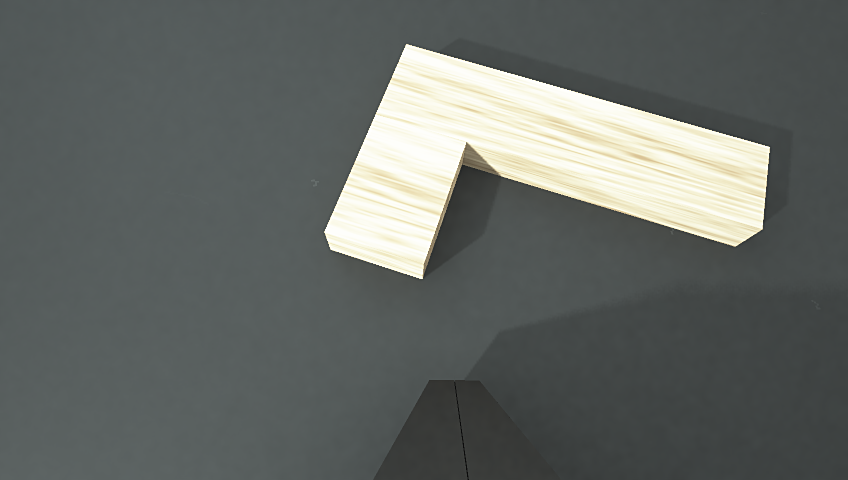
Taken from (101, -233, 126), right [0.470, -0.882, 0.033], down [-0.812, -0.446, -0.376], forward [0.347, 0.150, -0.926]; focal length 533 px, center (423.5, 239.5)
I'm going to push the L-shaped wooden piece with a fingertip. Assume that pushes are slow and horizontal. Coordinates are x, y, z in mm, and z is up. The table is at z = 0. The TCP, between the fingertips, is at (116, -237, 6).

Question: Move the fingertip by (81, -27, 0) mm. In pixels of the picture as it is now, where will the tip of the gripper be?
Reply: (685, 168)

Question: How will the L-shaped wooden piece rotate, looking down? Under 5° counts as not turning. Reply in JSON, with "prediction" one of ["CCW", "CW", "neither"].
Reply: {"prediction": "CCW"}

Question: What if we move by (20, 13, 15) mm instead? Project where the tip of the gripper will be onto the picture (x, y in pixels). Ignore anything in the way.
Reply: (443, 275)

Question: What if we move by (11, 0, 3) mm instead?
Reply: (475, 354)
